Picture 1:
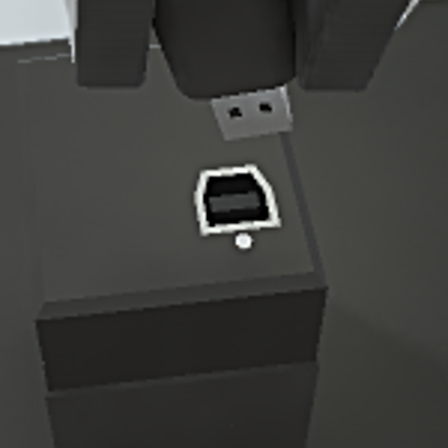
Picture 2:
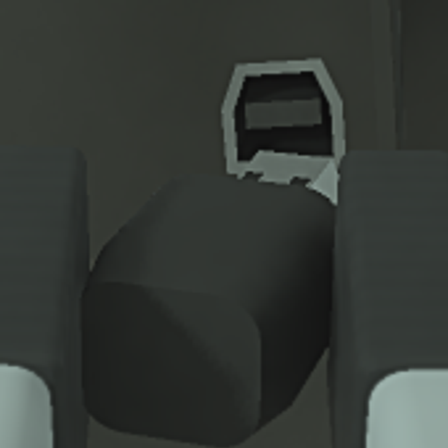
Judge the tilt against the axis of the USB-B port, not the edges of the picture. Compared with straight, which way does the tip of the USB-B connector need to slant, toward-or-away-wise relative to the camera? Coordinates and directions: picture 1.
Toward the camera
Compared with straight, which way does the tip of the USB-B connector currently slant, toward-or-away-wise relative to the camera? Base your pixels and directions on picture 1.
Away from the camera
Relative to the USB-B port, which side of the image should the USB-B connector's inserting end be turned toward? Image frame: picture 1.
Left
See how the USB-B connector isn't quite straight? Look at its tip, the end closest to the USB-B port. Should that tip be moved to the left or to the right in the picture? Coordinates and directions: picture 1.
Left
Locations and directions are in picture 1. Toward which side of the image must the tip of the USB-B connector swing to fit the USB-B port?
Left
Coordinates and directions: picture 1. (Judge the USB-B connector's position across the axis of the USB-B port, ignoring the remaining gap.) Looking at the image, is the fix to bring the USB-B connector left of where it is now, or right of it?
The fix is to bring it left.
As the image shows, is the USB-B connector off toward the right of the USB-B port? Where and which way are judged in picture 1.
Yes
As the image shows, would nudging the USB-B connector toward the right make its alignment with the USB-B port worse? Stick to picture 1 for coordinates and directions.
Yes
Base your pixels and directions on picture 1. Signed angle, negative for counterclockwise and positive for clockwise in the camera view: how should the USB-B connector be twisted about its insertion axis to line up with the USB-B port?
-6°
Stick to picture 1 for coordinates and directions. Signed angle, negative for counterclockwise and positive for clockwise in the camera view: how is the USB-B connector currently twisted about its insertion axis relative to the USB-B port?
6°
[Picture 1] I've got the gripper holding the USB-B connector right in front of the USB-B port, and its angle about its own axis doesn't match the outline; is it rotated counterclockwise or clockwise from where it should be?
It's rotated 6° clockwise from where it should be.
